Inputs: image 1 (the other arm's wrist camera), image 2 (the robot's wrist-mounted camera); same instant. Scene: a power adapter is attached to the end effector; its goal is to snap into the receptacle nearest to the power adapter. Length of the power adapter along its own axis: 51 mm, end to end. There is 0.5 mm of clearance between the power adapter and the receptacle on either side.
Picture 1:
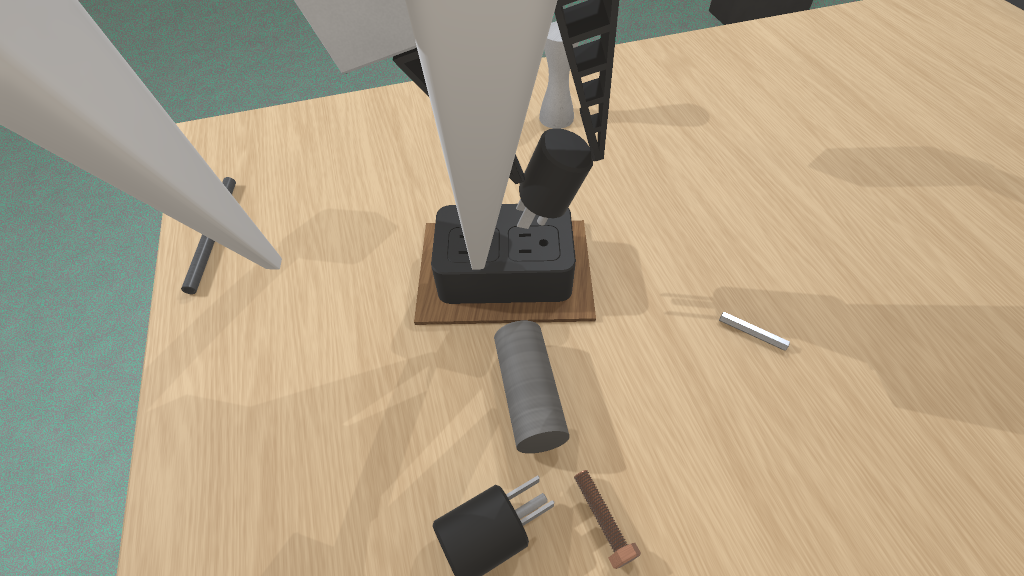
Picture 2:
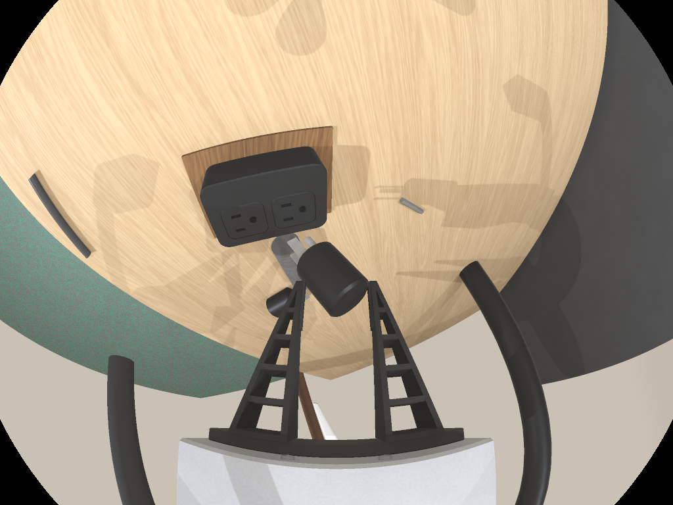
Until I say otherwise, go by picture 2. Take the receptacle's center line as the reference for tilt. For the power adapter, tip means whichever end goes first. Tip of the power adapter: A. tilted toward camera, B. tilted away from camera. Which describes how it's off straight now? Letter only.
A
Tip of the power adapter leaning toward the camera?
Yes
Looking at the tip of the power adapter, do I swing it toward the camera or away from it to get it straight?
Away
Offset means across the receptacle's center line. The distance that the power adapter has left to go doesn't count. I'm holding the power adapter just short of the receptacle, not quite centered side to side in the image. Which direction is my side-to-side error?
Leftward.
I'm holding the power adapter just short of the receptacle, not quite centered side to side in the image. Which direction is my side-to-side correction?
Rightward.
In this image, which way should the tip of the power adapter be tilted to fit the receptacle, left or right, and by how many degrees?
Right, 20 degrees
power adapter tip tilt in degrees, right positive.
-20
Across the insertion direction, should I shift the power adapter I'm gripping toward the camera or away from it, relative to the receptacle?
I should shift it toward the camera.
